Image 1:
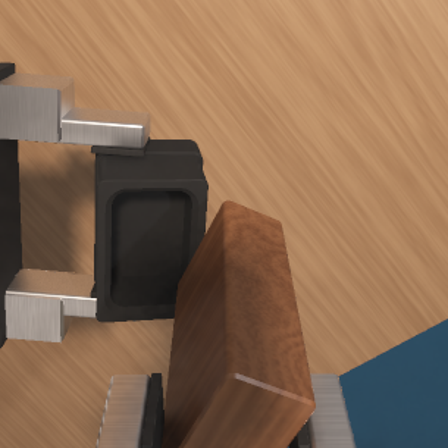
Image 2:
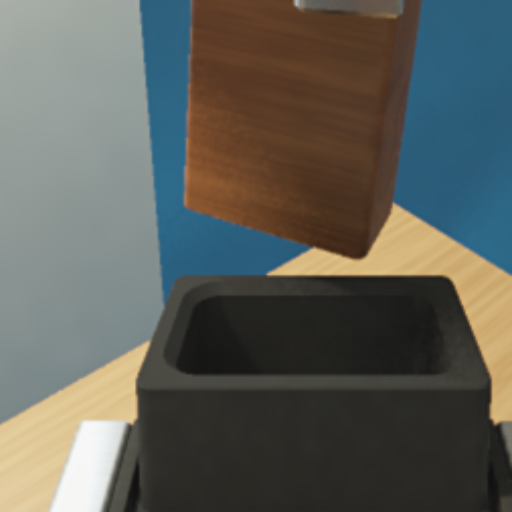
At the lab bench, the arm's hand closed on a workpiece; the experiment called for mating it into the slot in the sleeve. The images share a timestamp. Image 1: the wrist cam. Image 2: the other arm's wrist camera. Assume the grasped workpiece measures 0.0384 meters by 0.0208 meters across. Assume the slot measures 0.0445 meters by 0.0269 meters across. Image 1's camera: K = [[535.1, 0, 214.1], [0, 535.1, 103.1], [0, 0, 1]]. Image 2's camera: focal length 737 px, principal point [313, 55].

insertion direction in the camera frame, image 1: [-0.17, -0.28, 0.94]
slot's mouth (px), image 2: [313, 322]
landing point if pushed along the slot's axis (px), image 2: [289, 260]
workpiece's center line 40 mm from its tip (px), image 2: [306, 22]
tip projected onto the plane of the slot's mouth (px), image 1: [222, 238]
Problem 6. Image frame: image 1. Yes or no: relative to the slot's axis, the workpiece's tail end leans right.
no
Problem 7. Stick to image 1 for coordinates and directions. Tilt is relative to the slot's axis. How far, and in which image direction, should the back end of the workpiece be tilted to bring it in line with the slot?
11° to the right
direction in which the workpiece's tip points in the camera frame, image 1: [0.01, -0.36, 0.93]
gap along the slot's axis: 0.011 m
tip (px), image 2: [289, 210]
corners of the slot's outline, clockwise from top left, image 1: [111, 194], [193, 193], [186, 307], [110, 311]
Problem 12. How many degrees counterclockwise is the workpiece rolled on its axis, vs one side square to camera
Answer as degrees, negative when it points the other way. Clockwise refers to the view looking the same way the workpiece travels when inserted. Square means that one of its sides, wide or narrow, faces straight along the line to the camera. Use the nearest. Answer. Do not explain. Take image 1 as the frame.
-27
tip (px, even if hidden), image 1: [228, 255]
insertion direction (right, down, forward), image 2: [0.00, 0.99, 0.17]
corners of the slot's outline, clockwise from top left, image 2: [197, 285], [430, 285], [457, 367], [170, 367]
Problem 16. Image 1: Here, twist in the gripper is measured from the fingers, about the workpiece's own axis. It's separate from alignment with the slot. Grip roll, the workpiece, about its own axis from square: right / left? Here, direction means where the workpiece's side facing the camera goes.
right
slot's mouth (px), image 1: [151, 253]
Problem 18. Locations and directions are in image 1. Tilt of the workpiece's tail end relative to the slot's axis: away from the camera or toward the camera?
away
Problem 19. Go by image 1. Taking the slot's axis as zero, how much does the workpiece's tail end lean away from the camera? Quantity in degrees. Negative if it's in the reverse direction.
3
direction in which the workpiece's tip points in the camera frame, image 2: [-0.09, 0.94, 0.33]
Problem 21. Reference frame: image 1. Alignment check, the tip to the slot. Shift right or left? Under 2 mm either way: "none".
left
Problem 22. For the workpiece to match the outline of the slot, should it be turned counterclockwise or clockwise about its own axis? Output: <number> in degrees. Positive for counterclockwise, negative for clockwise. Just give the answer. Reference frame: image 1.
21
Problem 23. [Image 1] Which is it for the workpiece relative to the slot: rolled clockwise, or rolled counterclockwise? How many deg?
clockwise, 21°
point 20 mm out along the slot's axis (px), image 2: [313, 212]
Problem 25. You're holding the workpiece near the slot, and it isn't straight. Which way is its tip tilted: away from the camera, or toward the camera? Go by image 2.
away
